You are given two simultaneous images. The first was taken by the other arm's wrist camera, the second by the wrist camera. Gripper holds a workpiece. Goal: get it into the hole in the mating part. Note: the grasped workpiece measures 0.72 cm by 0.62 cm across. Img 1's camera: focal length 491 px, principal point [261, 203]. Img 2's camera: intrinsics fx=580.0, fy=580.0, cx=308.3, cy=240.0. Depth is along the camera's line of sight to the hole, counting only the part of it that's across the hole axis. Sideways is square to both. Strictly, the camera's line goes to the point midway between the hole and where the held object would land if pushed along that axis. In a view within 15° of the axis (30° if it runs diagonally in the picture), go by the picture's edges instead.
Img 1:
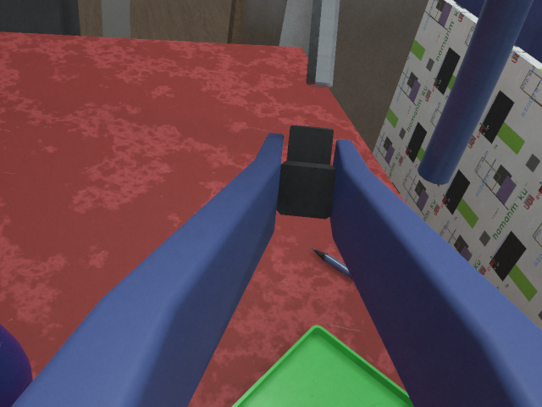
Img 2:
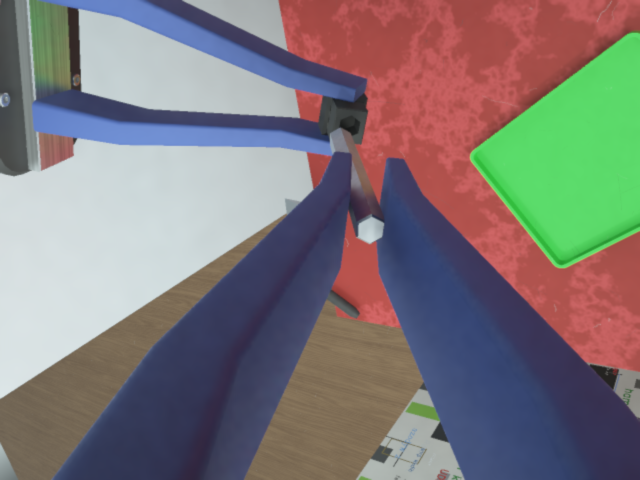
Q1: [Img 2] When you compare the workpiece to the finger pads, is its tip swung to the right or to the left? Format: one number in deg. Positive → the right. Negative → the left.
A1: -8
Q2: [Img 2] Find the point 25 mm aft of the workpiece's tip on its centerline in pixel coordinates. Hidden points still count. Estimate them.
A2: [349, 167]
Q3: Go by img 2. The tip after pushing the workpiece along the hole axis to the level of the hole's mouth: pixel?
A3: [335, 127]
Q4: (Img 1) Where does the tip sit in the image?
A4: [319, 86]
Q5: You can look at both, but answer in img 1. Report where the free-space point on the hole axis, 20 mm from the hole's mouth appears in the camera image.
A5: [318, 56]
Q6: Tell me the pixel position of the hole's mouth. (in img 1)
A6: [310, 129]
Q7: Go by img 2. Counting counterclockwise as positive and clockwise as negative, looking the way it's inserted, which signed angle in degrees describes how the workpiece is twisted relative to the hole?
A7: 8°
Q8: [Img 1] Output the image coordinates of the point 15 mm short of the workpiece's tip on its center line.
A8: [324, 28]
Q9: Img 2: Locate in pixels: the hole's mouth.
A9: [349, 126]
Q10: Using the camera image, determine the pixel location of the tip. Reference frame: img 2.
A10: [339, 138]
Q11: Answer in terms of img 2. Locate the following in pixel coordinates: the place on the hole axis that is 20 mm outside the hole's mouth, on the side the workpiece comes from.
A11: [360, 148]
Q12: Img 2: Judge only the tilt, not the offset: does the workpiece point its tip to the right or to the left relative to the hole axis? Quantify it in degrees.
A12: right, 1°
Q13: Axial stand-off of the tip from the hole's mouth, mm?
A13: 11 mm
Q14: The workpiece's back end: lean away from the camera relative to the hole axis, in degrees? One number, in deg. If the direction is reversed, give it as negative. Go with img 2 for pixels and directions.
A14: -2
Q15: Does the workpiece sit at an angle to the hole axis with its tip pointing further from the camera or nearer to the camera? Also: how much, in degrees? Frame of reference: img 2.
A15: further, 2°
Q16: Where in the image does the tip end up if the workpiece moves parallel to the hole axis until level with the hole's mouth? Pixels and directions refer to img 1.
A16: [315, 127]
